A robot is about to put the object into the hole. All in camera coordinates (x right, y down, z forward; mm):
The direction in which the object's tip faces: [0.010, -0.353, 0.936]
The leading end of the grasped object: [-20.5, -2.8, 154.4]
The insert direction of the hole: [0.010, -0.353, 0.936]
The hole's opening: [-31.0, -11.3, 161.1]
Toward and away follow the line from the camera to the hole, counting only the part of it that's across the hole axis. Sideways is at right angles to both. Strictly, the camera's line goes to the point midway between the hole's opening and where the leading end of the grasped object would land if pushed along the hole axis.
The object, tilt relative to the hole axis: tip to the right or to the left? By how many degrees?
0°

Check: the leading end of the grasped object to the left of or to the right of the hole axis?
right

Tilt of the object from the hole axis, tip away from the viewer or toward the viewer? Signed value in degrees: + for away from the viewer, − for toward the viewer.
0
